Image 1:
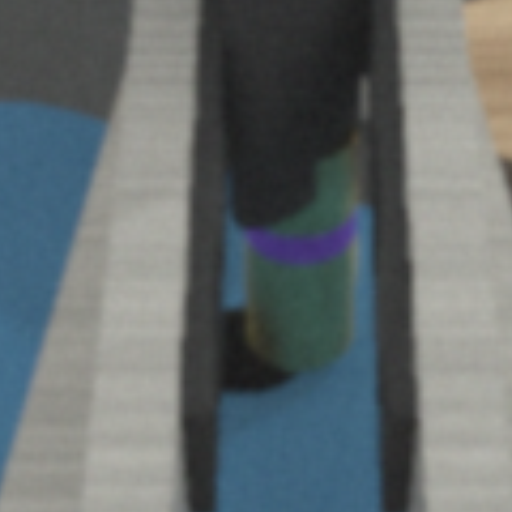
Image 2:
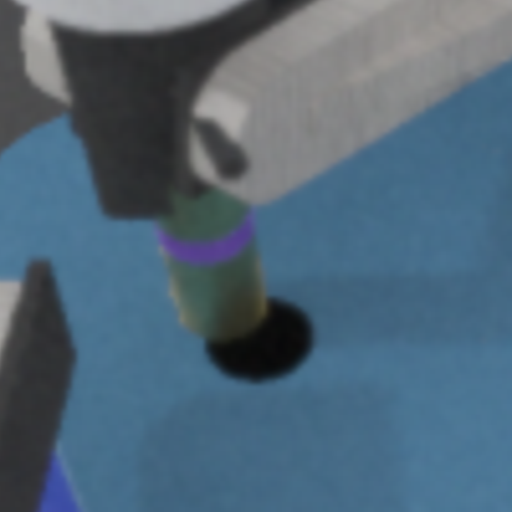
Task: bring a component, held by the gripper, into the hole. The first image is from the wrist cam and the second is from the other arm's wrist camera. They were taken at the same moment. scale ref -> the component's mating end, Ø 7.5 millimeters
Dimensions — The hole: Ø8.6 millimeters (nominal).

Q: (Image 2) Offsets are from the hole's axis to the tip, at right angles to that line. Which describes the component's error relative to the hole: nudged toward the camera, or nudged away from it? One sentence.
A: It's nudged away from the camera.
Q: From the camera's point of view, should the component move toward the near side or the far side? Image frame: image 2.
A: Toward the near side.
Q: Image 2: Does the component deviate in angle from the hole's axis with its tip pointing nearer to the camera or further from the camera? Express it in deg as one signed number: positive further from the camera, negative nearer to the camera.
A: 0
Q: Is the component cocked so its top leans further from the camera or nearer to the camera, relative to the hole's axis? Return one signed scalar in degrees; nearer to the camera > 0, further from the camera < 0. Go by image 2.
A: 0
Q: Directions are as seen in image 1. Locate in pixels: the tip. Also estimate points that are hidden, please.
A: x=300, y=335
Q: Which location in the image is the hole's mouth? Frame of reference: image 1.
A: x=245, y=349
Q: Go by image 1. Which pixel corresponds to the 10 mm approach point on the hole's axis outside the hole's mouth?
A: x=240, y=240
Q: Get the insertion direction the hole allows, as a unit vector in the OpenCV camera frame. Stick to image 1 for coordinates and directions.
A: [0.02, 0.82, 0.58]
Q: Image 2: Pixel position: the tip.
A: x=222, y=306
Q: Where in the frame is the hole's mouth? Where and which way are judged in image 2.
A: x=259, y=338
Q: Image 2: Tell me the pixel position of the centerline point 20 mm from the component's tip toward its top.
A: x=186, y=132
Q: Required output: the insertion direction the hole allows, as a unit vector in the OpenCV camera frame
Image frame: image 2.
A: [-0.02, 0.59, 0.81]
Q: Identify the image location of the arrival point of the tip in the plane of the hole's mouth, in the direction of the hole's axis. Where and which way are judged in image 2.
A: x=224, y=316
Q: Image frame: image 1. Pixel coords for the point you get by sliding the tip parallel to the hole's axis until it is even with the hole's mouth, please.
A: x=301, y=349
